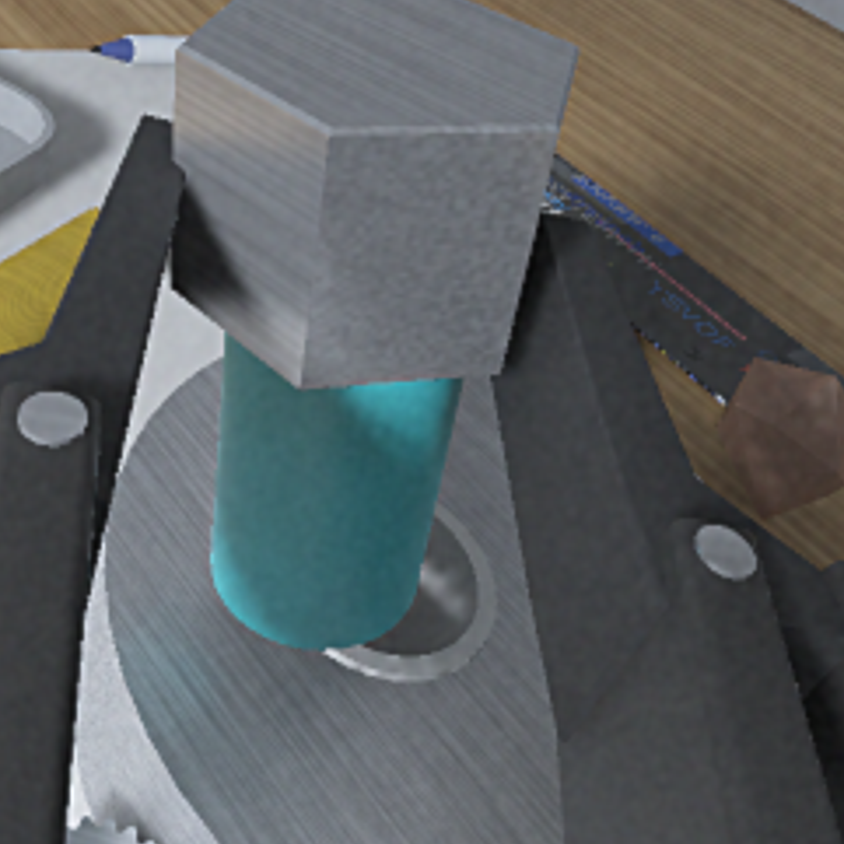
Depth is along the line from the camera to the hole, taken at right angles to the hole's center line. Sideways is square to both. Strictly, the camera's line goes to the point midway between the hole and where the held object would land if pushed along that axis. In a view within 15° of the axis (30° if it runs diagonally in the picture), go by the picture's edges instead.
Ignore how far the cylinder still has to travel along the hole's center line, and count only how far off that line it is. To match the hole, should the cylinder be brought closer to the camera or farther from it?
Farther

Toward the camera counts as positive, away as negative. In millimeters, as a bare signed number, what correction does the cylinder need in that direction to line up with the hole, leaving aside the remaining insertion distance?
-15.6

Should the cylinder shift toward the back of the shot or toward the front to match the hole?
Toward the back

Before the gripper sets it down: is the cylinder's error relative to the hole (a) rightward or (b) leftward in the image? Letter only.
b

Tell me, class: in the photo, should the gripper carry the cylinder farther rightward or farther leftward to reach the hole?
It should carry it farther rightward.

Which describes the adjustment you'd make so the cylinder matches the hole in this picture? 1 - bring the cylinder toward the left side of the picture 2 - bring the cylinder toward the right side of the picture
2

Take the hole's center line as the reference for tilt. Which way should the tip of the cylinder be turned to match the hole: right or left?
Left

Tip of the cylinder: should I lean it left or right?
Left.

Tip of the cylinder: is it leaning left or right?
Right.
